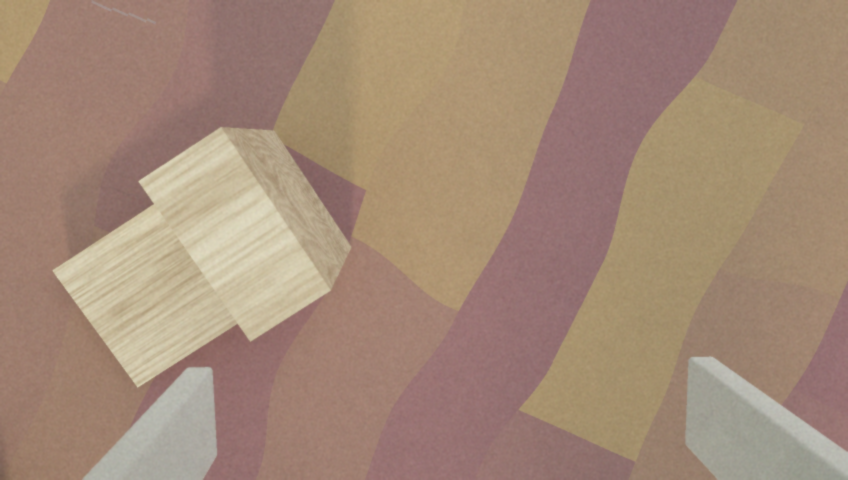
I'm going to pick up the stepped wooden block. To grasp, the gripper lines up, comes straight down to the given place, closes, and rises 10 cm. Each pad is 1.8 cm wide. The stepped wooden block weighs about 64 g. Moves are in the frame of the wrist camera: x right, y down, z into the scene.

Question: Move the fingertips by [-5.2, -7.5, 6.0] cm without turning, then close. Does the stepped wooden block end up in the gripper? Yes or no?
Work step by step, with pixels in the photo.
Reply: Open fingertips: [89, 89] and [422, 86]
Their height above the table: 3.5 cm
Way in: clear.
Between the pads: nothing. They close 0.2 cm to the side of it.
Answer: No

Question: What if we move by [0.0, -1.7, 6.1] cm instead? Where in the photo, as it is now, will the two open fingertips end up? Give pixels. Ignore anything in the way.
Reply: [278, 297] and [608, 291]

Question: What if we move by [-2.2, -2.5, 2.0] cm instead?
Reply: [139, 275] and [554, 268]

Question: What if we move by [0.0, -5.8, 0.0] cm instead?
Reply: [214, 113] and [686, 107]

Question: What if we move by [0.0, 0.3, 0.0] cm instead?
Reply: [214, 425] and [686, 415]
